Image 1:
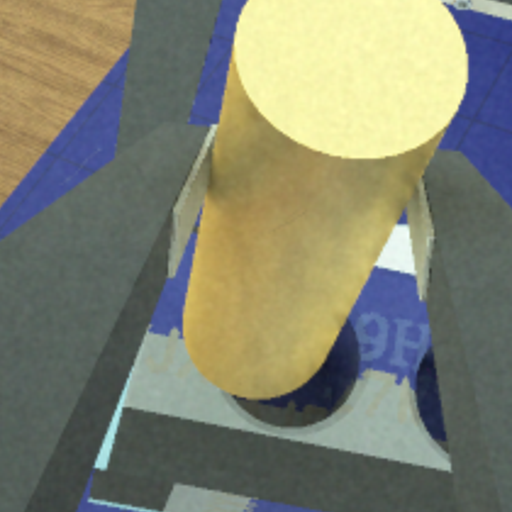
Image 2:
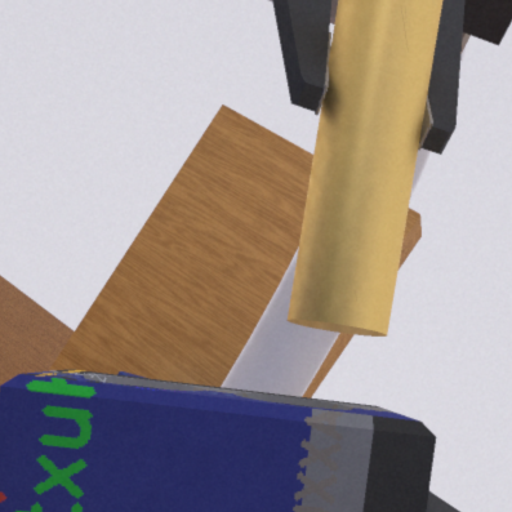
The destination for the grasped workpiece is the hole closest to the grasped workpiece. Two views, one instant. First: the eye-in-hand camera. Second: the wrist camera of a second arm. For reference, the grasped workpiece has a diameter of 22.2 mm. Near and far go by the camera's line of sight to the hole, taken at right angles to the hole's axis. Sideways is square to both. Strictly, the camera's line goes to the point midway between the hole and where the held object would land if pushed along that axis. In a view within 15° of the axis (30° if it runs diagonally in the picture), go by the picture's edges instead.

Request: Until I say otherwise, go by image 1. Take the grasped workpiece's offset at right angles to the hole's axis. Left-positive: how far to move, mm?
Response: -6.6 mm
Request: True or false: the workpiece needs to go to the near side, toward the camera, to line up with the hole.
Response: False
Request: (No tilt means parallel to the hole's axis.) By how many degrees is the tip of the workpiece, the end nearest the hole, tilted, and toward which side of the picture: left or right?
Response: 2° to the right
